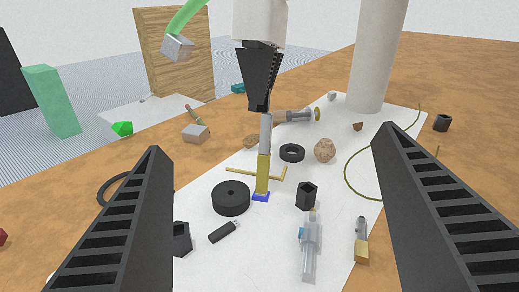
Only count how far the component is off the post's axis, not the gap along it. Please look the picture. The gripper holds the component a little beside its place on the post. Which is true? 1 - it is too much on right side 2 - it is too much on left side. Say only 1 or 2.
2
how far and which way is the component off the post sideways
10.1 mm left
